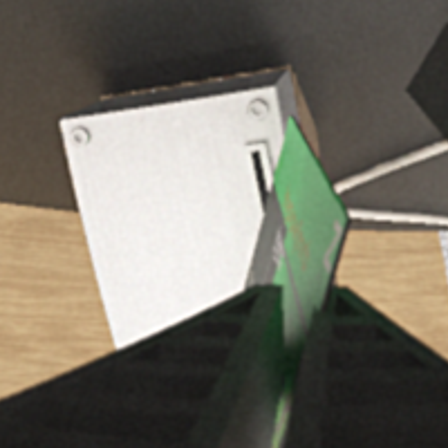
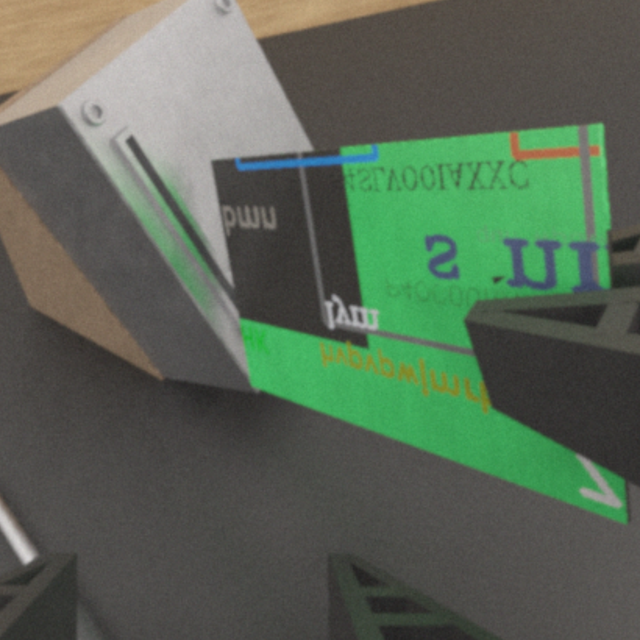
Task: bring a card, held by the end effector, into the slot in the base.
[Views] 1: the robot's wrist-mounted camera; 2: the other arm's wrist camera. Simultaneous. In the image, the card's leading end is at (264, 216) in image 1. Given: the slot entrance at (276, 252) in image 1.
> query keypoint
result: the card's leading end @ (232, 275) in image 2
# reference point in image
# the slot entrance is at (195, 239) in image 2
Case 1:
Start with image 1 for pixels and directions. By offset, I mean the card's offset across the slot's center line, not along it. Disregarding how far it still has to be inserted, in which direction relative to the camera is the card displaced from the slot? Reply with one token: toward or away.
toward
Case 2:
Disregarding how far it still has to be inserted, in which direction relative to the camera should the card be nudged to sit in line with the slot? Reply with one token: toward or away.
away
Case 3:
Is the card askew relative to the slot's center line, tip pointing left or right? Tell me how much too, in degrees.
10° left
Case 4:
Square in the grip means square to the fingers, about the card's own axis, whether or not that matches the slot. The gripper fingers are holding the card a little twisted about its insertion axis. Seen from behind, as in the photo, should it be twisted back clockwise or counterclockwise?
Counterclockwise
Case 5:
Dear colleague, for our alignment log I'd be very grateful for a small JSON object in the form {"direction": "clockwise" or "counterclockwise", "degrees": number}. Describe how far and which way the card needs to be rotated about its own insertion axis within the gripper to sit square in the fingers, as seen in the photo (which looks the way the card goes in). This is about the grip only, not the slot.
{"direction": "counterclockwise", "degrees": 16}
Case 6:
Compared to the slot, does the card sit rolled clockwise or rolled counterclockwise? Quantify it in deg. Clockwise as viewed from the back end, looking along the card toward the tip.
26° clockwise
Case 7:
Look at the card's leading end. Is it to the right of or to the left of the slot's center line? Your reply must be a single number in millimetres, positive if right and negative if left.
-6.0
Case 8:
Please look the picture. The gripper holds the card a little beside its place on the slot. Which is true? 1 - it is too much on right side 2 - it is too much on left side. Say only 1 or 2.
2
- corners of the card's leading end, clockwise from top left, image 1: (288, 120), (292, 121), (241, 305), (238, 305)
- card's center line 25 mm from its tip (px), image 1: (271, 249)
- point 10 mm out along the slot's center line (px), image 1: (272, 265)
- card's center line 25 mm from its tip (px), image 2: (303, 287)
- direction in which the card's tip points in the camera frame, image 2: [-0.57, -0.06, 0.82]
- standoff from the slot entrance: 3.8 mm
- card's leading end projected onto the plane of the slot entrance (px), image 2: (221, 275)
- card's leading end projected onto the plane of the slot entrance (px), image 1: (266, 211)
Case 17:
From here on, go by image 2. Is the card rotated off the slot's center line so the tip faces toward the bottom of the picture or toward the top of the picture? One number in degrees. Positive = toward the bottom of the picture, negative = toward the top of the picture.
-5
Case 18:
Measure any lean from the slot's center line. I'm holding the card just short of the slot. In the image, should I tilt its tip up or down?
Down
